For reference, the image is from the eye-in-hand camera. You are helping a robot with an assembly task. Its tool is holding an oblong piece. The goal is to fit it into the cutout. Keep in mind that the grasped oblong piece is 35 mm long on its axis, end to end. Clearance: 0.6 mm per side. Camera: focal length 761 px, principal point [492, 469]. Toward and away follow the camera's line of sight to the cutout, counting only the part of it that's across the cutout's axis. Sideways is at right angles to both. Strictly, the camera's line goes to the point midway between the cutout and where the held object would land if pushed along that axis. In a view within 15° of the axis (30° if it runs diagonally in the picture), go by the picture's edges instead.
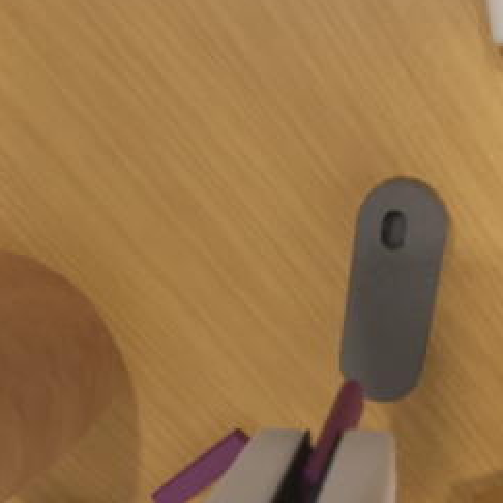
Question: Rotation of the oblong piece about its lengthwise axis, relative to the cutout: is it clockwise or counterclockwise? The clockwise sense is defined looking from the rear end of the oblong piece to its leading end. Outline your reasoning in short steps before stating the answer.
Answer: Across its leading end, its midline runs from [341, 397] to [363, 398]
Matched to the cutout, that would run from [341, 395] to [363, 400]
So it's rolled about 11° counterclockwise
=> counterclockwise
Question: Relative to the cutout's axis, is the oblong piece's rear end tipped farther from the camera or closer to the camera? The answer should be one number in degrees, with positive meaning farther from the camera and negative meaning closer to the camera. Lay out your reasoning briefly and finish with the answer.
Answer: Leading end at [352, 398]
10 mm back along its center line: [343, 420]
If it were straight, that would be at [343, 420]
The difference has a component of 0.8 px farther from the camera
At about 4.69 px/mm, that's 0.8 / 4.69 = 0.2 mm
Its rear end leans asin(0.2 / 10) = 1° that way, so its leading end points closer to the camera
=> +1
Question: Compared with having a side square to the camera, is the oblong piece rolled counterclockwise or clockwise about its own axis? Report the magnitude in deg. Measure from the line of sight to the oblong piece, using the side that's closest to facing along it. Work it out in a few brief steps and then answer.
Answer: Across its leading end, its midline runs from [341, 397] to [363, 398]
Square to the camera, that would run from [341, 393] to [363, 402]
So it's rolled about 24° counterclockwise
=> counterclockwise, 24°
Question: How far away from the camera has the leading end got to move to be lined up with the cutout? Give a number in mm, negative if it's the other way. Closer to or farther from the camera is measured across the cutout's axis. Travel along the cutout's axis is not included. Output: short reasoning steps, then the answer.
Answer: Leading end at [352, 398], cutout at [393, 230]
Gap along the axis ≈ 41.0 mm
Pushed straight in, it lands at [380, 328]
Its miss has a component of 93.3 px farther from the camera
Scale that way ≈ 4.05 px/mm
Offset = 93.3 / 4.05 = 23.0 mm
=> -23.0
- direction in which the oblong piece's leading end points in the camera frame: [0.01, -0.51, 0.86]
